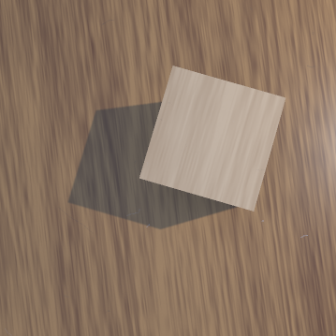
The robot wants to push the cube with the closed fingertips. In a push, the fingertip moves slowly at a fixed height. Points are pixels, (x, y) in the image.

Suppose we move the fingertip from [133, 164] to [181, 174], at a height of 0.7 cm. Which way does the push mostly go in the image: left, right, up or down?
right

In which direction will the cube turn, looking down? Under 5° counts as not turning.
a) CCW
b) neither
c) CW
a
